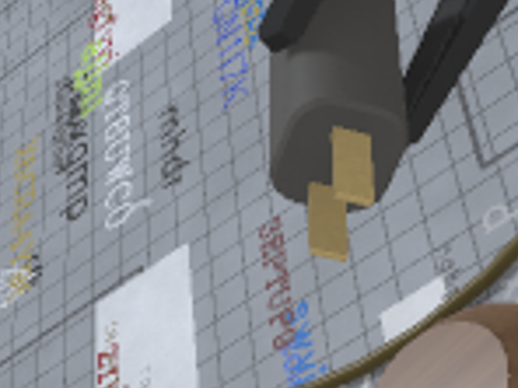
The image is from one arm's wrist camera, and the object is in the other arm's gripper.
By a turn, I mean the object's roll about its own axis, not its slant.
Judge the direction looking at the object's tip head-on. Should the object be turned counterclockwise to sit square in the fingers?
no

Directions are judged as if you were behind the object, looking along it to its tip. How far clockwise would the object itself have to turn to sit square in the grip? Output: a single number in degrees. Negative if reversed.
-27.3
